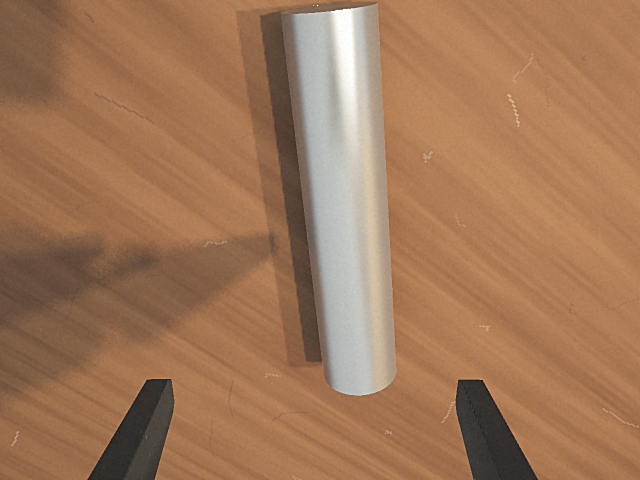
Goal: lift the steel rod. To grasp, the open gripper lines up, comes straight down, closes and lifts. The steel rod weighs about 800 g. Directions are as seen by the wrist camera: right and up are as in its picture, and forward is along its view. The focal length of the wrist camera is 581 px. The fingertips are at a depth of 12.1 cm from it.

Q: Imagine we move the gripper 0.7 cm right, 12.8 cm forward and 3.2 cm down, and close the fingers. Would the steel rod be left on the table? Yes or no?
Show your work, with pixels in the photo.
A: Open fingertips: (264, 386) and (401, 386)
Their height above the table: 1.3 cm
Way in: clear.
Between the pads: nothing. They close 0.5 cm to the side of it.
Answer: Yes
